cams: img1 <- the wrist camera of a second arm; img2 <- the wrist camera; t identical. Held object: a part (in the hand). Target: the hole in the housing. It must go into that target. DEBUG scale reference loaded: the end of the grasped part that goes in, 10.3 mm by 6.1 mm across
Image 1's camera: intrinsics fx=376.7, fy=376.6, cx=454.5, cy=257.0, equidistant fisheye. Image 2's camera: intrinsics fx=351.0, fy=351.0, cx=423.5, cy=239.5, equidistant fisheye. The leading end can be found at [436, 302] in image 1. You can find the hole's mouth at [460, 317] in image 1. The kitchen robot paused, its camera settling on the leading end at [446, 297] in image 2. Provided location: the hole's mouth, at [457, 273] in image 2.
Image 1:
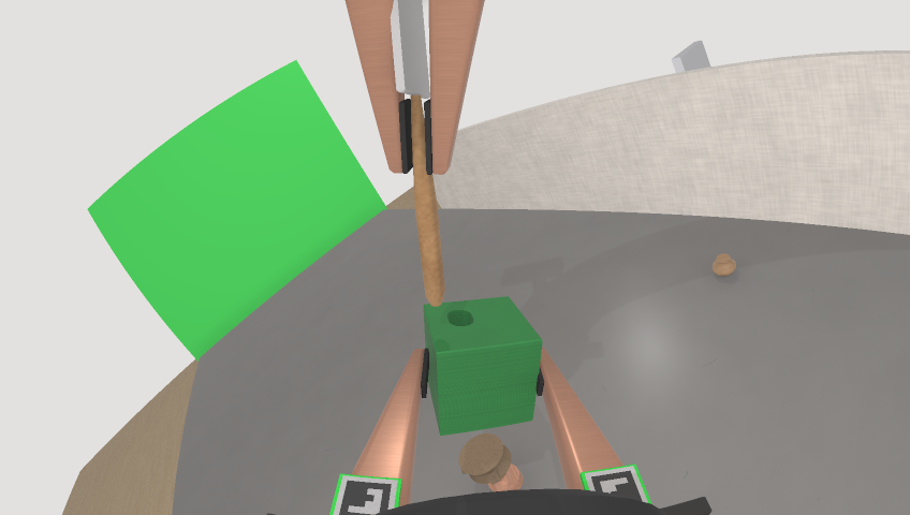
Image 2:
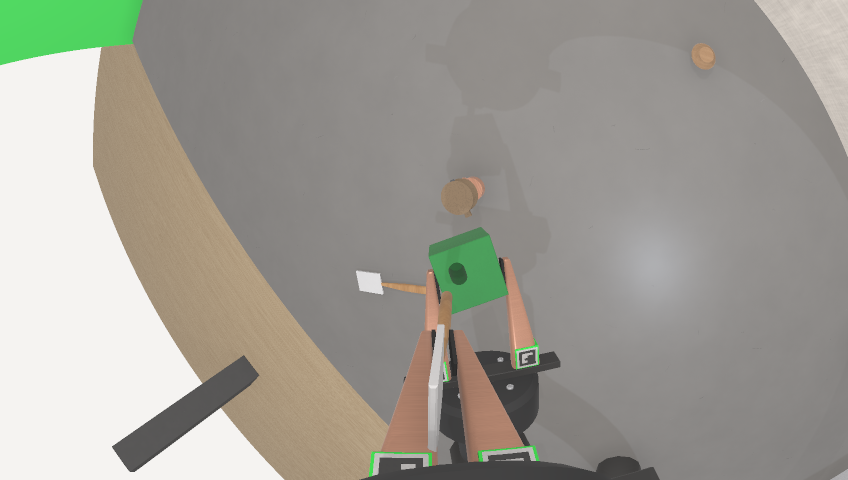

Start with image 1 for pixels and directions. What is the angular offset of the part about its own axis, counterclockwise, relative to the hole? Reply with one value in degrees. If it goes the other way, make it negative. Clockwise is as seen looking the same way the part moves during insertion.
-20
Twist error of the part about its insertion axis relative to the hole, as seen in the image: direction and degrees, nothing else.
clockwise 20°
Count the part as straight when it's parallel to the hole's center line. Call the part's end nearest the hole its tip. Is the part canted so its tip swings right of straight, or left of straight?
Right
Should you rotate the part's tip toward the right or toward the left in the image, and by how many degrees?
Toward the left, 4°
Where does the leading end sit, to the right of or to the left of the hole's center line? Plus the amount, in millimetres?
Left, 9 mm
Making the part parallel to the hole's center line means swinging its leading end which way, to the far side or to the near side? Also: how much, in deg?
Near side, 1 deg
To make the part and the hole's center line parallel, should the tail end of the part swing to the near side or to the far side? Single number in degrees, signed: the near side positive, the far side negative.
-1
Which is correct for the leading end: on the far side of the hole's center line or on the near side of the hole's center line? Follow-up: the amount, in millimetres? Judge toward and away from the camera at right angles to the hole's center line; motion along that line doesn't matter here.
Near side, 9 mm
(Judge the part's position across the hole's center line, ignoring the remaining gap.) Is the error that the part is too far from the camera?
No
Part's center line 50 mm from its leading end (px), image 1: [421, 158]
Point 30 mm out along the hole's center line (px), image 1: [459, 243]
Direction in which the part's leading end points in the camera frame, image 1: [0.08, 0.94, 0.33]
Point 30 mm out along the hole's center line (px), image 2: [461, 288]
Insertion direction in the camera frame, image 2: [0.03, -0.16, 0.99]
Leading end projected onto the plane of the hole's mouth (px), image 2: [446, 291]
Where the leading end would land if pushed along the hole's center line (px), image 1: [437, 330]
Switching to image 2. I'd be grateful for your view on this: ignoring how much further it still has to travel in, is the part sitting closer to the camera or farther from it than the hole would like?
farther
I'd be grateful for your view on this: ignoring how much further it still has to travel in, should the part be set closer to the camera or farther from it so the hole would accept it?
closer
